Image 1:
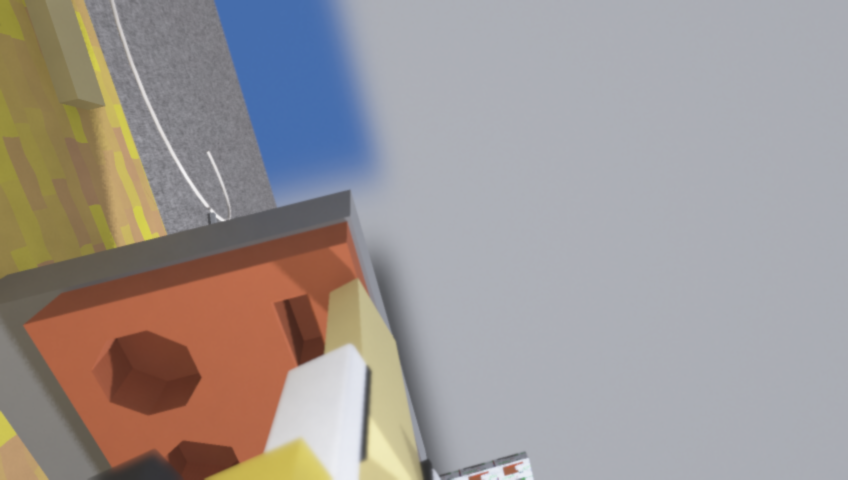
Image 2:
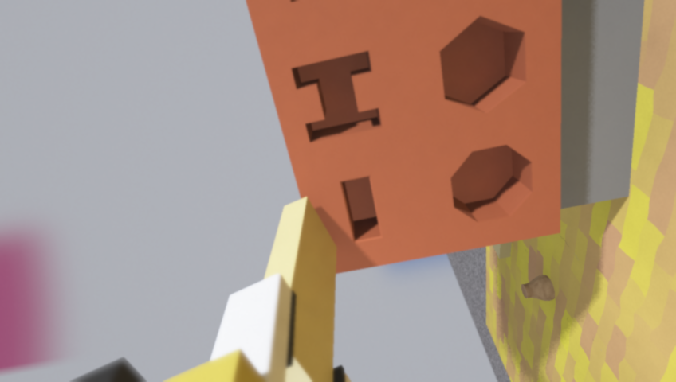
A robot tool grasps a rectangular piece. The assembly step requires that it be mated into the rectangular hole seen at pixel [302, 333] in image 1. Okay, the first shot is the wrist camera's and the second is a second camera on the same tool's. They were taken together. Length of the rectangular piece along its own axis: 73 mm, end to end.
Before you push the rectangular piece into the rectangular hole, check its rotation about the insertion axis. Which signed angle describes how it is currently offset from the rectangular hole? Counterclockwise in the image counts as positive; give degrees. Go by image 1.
+13°
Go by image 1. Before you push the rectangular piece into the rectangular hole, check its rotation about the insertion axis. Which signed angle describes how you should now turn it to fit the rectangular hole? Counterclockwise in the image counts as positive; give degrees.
-13°
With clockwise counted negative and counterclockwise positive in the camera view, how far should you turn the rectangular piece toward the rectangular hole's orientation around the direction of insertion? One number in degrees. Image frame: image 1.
-13°
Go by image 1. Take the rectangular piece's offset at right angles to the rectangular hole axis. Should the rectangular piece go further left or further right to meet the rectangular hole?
left
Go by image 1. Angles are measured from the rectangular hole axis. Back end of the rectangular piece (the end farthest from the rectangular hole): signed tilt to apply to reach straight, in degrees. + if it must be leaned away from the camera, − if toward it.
5°
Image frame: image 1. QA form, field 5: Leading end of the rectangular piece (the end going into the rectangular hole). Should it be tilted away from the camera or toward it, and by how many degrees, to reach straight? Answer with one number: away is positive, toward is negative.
-5°
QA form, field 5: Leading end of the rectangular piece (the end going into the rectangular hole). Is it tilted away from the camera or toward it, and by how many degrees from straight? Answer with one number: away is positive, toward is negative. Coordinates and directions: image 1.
5°
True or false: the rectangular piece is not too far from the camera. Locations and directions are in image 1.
True
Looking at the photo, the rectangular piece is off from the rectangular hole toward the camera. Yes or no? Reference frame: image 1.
Yes
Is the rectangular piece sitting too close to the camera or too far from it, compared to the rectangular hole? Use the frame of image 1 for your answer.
Too close
